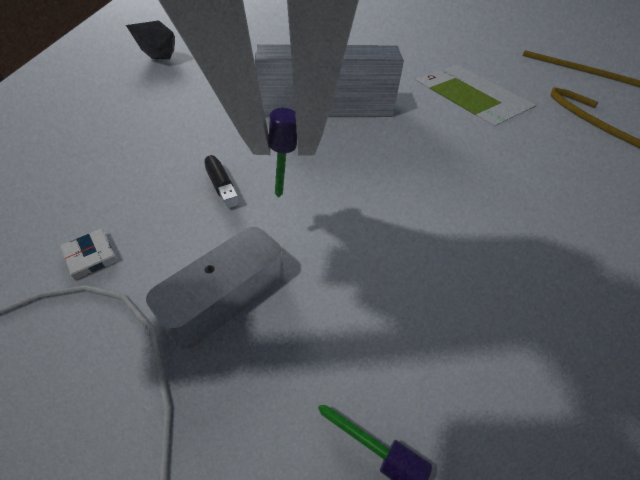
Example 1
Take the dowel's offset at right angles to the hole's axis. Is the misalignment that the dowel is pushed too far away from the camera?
Yes
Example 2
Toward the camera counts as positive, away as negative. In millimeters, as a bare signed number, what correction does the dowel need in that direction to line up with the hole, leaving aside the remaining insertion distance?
26.4
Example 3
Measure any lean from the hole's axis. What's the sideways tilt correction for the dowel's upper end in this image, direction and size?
Left, 7°
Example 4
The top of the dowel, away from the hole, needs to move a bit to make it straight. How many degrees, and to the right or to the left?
7° to the left
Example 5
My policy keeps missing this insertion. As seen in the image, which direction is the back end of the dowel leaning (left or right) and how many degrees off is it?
Right, 7 degrees
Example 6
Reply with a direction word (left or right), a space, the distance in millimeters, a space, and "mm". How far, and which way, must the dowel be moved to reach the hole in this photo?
left 37.4 mm
